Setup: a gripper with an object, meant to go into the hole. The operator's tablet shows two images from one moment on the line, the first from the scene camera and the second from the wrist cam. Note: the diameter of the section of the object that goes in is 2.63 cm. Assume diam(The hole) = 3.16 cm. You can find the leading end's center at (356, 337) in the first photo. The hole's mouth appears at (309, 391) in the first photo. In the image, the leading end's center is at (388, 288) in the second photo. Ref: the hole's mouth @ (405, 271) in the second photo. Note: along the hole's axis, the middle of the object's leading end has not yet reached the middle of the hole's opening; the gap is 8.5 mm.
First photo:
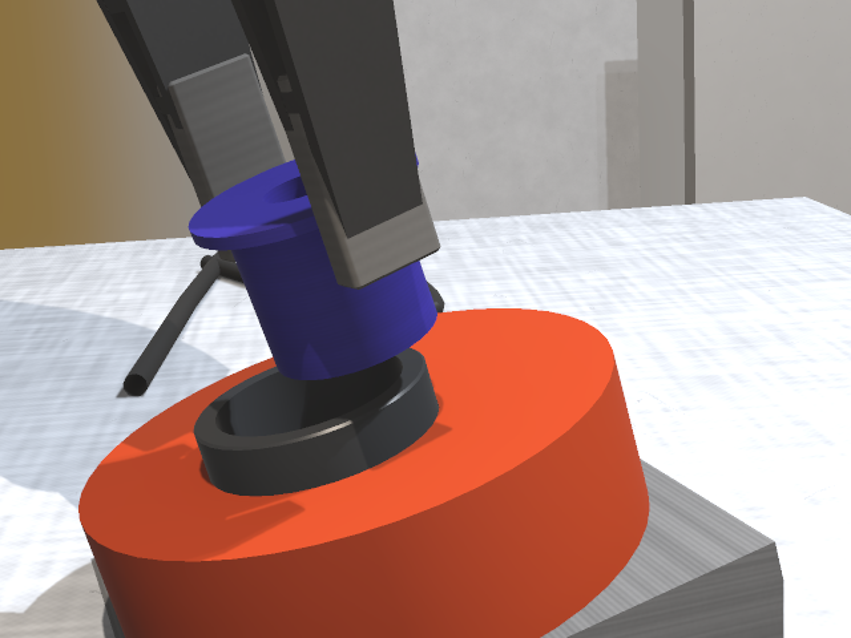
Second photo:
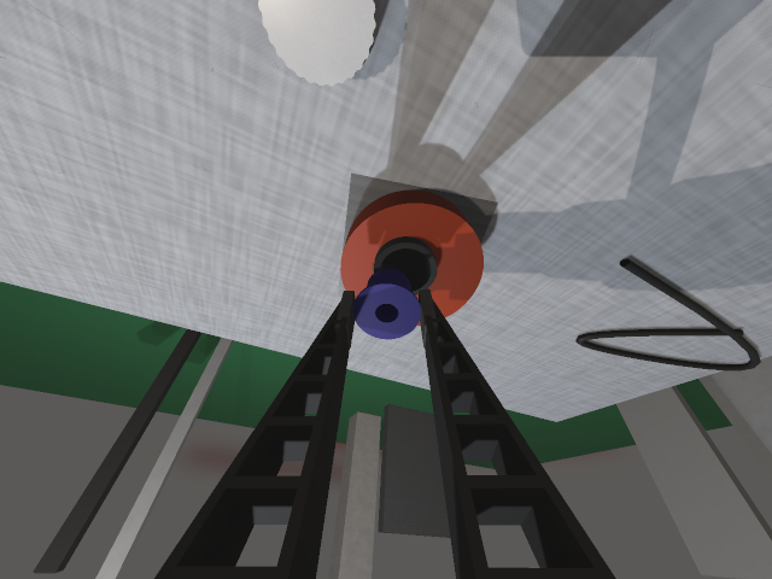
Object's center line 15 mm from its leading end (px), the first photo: (325, 251)
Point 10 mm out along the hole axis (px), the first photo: (290, 335)
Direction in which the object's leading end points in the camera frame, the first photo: [0.30, 0.88, 0.36]
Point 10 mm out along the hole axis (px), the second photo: (406, 280)
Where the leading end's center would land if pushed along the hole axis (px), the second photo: (388, 280)
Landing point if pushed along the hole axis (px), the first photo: (371, 387)

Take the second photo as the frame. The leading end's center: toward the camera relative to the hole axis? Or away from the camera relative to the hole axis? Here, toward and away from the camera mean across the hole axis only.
Away

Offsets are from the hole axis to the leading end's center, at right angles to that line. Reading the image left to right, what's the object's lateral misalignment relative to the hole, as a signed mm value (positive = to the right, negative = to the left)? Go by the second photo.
-10.6 mm

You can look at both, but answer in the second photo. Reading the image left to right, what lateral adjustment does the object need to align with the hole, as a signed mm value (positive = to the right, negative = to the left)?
+10.6 mm

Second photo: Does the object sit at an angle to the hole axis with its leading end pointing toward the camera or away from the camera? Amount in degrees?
4° away

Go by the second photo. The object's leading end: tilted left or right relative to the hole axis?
Right

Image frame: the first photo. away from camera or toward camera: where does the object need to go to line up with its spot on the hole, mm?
away from camera, 7.1 mm

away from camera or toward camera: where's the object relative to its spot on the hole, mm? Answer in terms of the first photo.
toward camera, 7.1 mm
